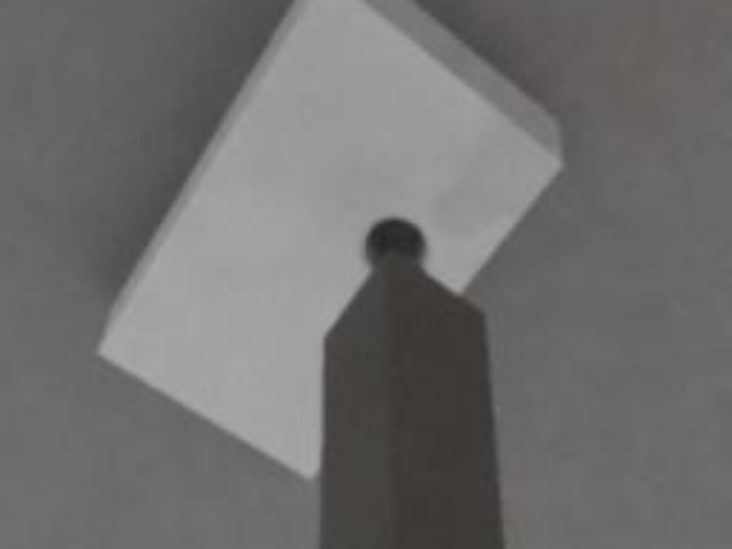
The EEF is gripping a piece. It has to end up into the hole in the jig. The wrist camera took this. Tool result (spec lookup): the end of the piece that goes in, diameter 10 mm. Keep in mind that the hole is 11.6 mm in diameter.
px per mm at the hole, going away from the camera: 5.3
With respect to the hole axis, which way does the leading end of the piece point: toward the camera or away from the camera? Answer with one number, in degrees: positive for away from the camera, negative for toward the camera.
+1
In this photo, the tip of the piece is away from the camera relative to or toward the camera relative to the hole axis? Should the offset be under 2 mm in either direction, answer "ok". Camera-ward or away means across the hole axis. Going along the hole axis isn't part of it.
ok
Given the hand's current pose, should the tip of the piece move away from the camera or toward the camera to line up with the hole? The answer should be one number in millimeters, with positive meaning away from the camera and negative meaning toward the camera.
+0.5
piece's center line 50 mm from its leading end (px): [407, 440]
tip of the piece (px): [402, 282]
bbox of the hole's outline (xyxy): [363, 220, 426, 281]
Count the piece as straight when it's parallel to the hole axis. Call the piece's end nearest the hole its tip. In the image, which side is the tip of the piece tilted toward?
Left
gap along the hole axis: 12.4 mm
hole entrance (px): [395, 251]
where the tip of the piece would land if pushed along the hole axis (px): [403, 249]
